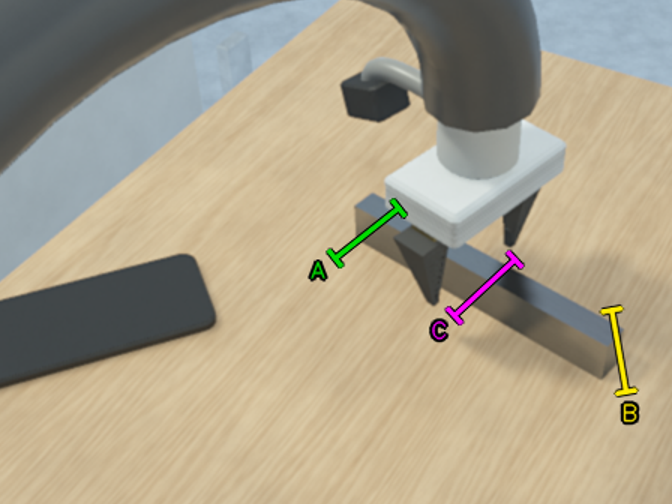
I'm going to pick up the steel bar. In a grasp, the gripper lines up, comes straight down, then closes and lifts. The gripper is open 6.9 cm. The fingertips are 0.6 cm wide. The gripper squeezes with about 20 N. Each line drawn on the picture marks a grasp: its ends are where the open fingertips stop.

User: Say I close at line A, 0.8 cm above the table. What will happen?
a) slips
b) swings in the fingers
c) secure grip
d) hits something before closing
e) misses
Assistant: b
